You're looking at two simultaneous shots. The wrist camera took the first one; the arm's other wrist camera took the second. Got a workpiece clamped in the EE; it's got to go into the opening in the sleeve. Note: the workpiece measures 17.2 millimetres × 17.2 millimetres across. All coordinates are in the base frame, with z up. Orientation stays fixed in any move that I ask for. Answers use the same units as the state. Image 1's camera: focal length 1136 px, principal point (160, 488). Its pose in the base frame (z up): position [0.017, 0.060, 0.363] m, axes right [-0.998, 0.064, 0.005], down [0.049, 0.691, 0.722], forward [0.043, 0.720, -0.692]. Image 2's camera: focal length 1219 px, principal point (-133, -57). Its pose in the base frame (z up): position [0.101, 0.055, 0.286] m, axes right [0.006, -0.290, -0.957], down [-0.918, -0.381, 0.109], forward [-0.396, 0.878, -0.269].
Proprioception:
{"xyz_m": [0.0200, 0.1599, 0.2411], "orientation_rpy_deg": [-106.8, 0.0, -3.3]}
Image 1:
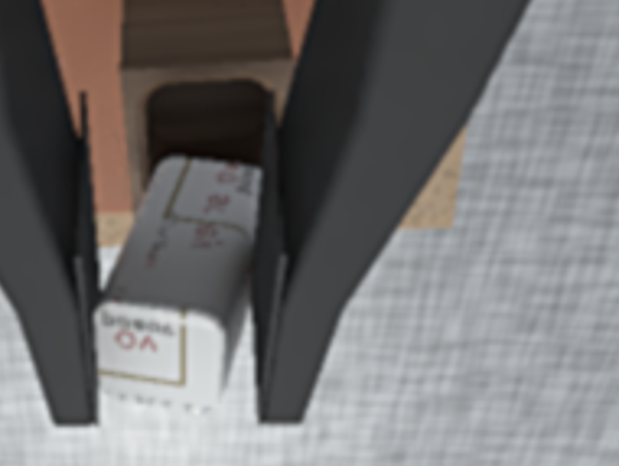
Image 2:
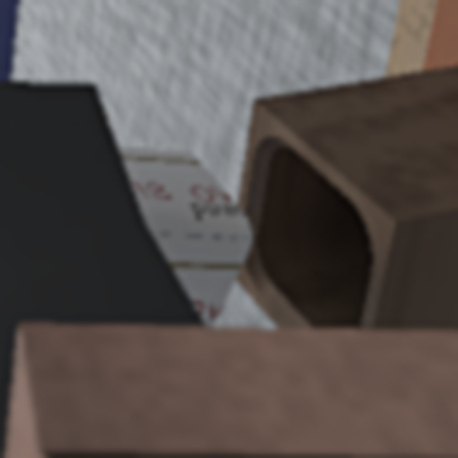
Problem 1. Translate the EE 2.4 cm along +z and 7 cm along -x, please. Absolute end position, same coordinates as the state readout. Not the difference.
[-0.0500, 0.1599, 0.2651]
